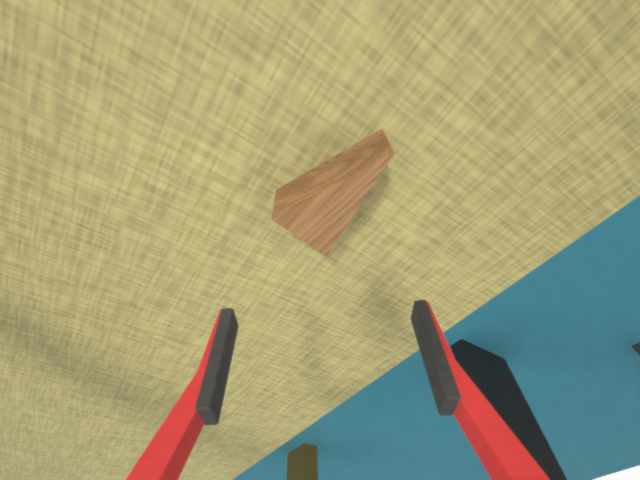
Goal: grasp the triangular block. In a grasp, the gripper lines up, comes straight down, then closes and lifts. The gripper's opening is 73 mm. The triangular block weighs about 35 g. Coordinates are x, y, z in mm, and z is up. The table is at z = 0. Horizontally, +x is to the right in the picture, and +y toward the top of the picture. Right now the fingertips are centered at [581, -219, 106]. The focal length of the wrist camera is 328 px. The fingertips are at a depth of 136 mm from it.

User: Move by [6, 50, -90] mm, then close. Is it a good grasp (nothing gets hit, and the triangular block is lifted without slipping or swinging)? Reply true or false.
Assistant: false

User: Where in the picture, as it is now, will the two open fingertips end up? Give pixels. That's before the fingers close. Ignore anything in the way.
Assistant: [262, 122] and [397, 116]

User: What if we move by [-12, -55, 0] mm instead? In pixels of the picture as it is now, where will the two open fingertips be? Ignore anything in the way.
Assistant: [230, 385] and [371, 379]

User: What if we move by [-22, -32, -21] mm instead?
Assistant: [210, 325] and [349, 319]

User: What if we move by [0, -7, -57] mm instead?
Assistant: [256, 244] and [385, 238]

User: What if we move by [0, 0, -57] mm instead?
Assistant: [254, 233] and [386, 228]

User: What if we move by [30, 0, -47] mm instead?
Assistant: [309, 244] and [447, 238]

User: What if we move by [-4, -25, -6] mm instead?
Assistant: [238, 339] and [390, 333]

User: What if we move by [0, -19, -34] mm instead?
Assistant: [253, 288] and [390, 282]

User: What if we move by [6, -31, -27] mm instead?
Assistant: [265, 313] and [400, 307]
